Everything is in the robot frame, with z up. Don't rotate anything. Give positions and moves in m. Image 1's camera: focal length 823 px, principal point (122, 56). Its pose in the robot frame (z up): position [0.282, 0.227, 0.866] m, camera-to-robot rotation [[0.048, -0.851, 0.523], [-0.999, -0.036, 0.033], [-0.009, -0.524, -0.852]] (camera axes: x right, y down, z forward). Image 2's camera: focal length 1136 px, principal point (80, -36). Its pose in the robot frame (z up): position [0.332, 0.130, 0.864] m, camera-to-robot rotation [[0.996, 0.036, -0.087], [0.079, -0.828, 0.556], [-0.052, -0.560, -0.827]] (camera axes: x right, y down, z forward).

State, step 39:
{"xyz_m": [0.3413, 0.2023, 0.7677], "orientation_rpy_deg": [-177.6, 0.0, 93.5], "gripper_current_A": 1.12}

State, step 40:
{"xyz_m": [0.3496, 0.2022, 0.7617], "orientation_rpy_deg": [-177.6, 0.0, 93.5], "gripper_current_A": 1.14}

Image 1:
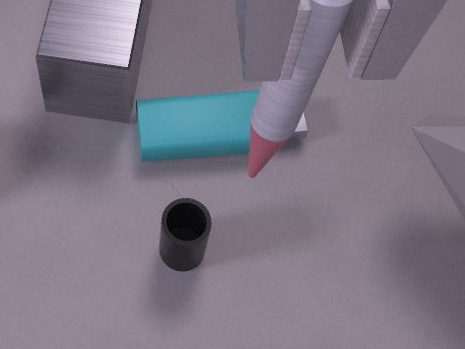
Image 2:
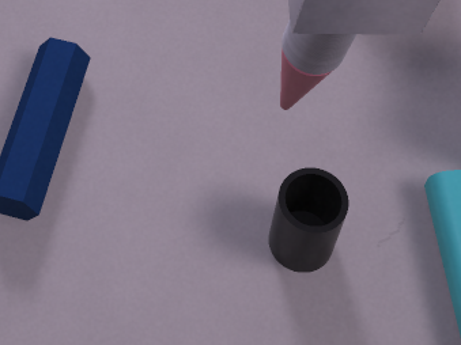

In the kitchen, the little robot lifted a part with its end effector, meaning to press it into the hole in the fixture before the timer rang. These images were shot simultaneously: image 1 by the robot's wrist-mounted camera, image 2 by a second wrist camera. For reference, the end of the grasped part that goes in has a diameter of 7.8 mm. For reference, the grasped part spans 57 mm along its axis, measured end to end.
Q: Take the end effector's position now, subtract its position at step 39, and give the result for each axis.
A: [0.0083, -0.0001, -0.0060]

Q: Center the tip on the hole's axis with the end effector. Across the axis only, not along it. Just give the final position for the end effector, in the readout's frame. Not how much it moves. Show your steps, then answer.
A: Now at [0.3496, 0.2022, 0.7617]
Move by [0.0109, 0.0096, 0.0000]
x: 0.3496 + 0.0109 = 0.3605
y: 0.2022 + 0.0096 = 0.2118
z: 0.7617 + 0.0000 = 0.7617
Answer: [0.3605, 0.2118, 0.7617]

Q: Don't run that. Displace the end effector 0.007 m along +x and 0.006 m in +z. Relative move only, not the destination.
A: [0.0070, 0.0000, 0.0060]

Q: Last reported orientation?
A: [-177.6, 0.0, 93.5]
